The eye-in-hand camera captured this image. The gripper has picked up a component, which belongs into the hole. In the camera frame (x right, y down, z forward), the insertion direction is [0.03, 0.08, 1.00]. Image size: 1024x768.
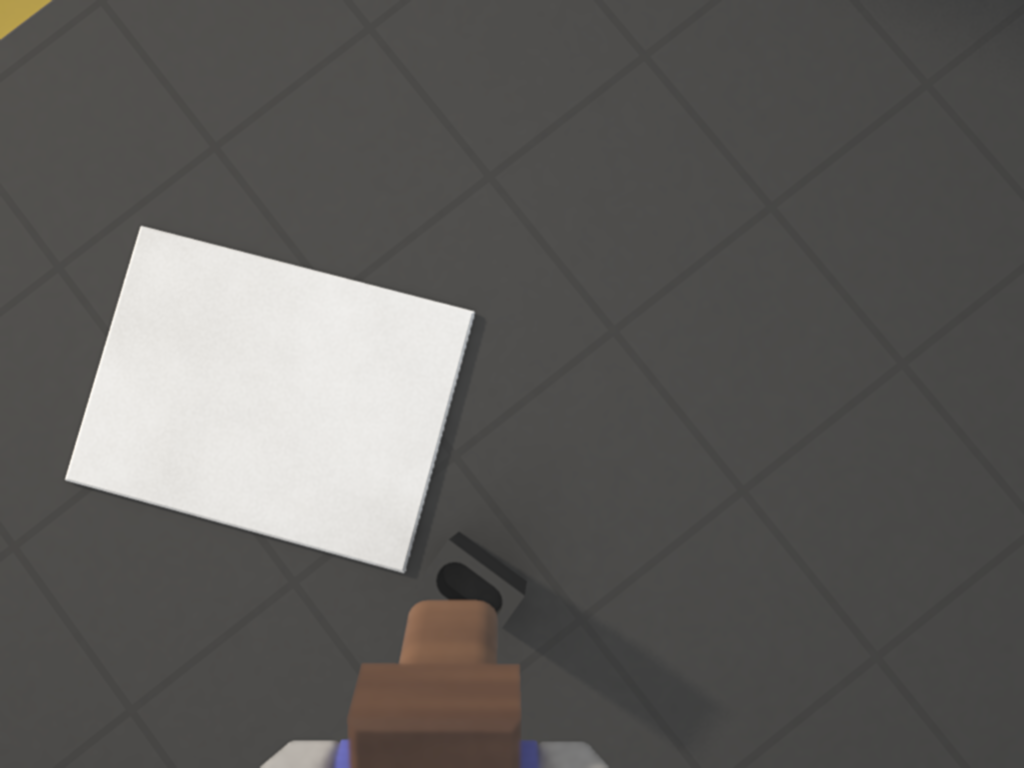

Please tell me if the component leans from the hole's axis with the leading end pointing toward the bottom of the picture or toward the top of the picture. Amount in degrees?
Up, 20°
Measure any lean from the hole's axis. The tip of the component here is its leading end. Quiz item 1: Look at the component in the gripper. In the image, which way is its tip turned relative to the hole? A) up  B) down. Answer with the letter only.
A
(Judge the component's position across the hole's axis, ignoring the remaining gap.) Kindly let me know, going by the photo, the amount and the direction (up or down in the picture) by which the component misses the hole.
Up, 2.0 mm
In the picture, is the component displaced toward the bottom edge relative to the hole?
No
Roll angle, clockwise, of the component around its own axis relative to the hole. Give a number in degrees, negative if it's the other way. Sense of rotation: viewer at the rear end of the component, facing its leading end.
-35
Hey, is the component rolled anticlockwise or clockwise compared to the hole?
Anticlockwise
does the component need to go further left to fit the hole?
yes
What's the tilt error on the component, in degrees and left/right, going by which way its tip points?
2° left
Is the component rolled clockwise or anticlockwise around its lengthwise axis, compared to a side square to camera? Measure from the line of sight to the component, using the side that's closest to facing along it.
Anticlockwise
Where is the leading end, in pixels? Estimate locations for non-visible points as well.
[453, 616]
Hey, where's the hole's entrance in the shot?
[469, 591]
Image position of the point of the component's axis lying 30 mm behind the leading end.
[441, 734]
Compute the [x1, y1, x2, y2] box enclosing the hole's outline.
[436, 562, 502, 621]
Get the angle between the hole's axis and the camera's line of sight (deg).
9°
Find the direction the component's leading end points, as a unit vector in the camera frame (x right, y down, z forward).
[-0.01, -0.26, 0.97]
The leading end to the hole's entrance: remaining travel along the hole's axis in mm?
Can't tell exactly when looking along the axis: roughly 41 to 62 mm. A look from the side would help.
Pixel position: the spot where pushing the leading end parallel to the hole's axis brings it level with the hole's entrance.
[474, 581]
